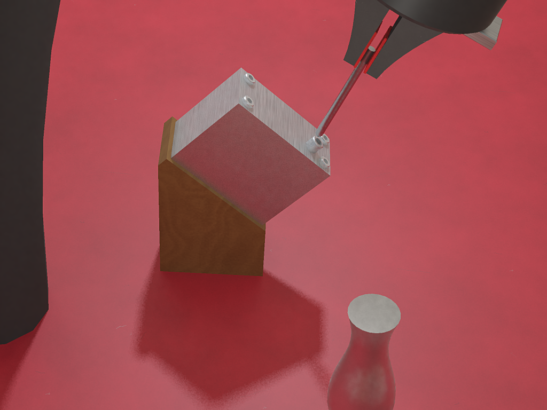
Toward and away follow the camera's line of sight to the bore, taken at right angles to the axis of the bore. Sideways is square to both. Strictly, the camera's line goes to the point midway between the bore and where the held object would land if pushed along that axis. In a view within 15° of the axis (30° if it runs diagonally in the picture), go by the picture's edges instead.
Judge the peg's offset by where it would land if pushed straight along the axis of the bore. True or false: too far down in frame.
False
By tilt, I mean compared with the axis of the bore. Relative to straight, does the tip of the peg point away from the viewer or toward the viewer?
away
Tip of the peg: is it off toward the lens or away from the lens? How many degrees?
Away from the lens, 11°
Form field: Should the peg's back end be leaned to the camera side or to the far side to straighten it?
The back end should be leaned 11° to the far side.
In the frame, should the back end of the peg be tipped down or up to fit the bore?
down
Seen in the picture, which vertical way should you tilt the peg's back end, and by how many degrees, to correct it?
Down, 17°
